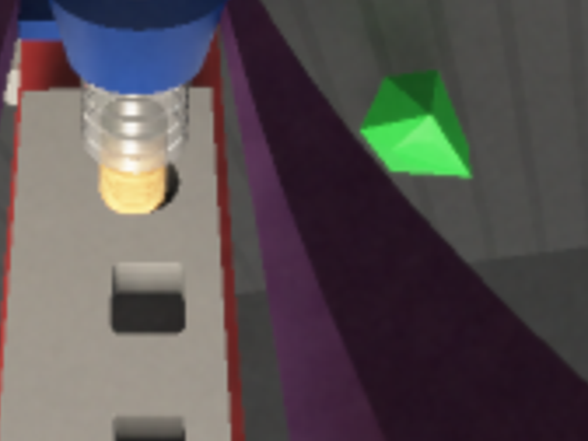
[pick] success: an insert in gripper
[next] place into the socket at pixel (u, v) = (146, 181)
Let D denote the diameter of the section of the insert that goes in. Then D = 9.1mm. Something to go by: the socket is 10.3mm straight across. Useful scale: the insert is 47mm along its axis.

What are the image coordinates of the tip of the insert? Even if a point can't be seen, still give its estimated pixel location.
[132, 191]
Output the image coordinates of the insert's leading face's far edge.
[131, 169]
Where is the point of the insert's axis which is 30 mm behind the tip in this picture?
[136, 17]
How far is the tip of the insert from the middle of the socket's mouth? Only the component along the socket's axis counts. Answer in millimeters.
23 mm
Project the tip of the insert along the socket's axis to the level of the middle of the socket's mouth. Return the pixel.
[137, 264]
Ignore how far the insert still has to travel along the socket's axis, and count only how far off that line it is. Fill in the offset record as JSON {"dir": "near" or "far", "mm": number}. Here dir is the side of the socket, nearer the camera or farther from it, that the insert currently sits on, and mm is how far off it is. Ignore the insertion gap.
{"dir": "near", "mm": 14}
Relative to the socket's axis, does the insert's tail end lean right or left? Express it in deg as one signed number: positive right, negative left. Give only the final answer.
3
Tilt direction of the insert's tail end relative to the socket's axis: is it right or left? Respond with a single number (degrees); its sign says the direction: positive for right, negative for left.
3
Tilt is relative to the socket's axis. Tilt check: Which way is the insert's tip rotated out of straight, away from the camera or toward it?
The tip is rotated 17° toward the camera.
